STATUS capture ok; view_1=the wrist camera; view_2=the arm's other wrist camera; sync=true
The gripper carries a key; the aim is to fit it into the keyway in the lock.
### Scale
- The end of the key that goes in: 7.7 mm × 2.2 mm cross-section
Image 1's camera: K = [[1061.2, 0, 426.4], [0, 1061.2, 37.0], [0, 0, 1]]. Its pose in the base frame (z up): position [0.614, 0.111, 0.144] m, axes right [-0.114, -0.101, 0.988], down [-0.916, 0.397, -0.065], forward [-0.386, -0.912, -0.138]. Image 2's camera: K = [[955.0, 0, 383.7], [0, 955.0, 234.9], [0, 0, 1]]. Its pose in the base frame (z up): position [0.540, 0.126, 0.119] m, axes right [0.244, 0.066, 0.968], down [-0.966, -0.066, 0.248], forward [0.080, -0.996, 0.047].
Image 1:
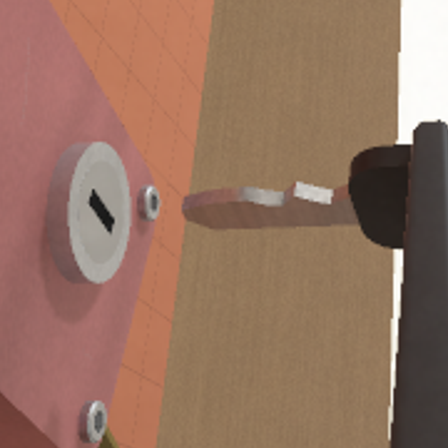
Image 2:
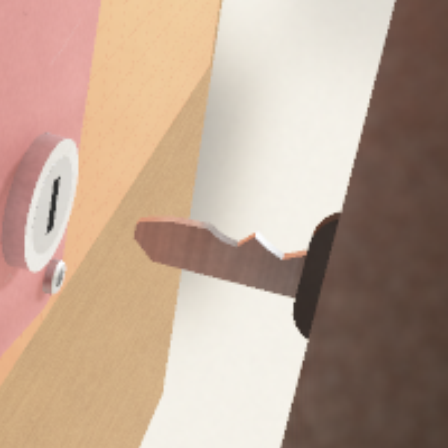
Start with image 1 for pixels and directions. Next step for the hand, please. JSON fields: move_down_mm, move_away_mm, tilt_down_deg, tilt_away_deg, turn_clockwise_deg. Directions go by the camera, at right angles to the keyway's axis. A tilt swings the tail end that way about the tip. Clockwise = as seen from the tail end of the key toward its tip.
{"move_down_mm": 0.0, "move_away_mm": -0.1, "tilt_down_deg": 0, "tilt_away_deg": 0, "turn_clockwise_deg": 0}
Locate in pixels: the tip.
(185, 208)
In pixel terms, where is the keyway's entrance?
(101, 211)
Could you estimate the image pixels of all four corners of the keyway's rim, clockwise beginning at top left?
(92, 187), (114, 219), (110, 235), (87, 203)
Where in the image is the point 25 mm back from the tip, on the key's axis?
(371, 201)
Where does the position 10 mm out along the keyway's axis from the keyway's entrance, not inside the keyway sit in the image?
(173, 208)
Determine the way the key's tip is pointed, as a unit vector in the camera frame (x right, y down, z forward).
[-0.99, 0.06, 0.13]
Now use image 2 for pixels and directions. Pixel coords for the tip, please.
(137, 227)
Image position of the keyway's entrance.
(52, 205)
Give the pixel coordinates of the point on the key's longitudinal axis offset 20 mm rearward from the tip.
(281, 265)
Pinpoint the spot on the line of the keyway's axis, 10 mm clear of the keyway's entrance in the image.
(126, 223)
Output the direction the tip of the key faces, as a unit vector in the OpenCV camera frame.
[-0.97, -0.26, -0.05]
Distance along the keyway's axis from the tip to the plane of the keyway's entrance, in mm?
12 mm
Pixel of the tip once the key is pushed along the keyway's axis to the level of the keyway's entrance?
(53, 205)
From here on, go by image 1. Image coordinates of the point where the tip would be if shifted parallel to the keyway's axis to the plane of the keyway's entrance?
(101, 211)
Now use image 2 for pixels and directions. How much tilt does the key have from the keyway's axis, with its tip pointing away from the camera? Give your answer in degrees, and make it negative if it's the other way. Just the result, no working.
0
